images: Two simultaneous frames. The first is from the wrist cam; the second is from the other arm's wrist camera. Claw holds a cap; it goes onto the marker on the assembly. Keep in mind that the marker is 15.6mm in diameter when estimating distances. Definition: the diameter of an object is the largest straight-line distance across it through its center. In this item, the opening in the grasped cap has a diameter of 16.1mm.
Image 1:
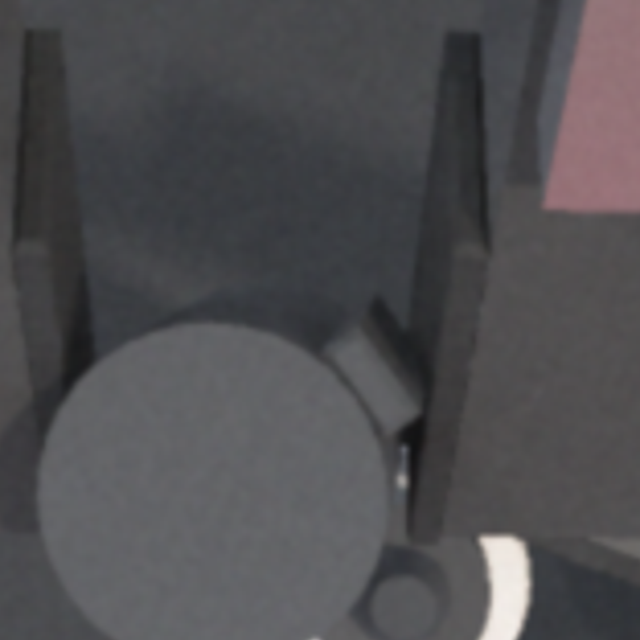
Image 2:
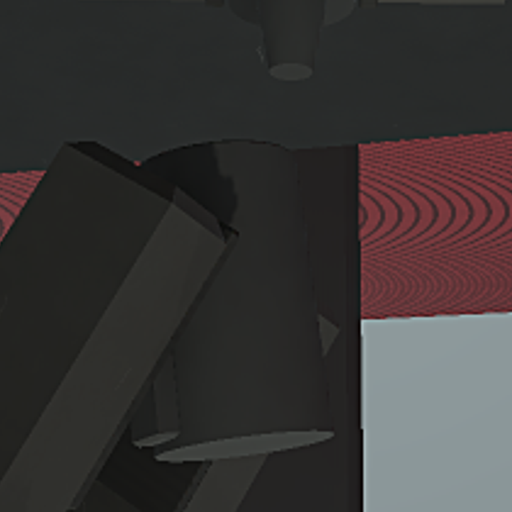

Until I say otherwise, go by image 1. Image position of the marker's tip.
[403, 607]

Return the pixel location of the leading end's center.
[266, 424]

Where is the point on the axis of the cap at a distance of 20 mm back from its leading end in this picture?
[234, 468]

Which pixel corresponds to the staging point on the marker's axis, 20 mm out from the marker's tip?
[414, 637]

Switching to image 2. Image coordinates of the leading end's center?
[213, 168]

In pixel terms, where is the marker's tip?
[291, 72]

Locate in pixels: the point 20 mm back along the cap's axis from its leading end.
[233, 339]

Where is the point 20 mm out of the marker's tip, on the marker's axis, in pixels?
[289, 252]

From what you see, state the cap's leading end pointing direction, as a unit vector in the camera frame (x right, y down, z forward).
[-0.13, -0.93, 0.35]

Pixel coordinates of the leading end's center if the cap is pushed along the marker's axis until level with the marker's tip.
[215, 117]

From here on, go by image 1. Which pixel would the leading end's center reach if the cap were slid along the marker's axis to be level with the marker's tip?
[268, 423]

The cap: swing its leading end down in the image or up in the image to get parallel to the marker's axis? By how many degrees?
7 degrees down

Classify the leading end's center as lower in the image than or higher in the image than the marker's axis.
Higher

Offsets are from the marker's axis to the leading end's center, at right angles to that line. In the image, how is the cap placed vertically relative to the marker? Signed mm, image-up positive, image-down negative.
+13 mm

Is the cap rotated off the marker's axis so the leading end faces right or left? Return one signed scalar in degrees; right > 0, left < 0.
4

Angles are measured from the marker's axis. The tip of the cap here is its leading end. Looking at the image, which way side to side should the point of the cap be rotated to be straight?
Left

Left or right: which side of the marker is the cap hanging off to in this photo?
left

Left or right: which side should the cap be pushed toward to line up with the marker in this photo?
right

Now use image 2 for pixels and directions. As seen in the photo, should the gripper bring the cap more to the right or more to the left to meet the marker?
It should bring it more to the right.

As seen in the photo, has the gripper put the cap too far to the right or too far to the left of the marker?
It has put it too far to the left.
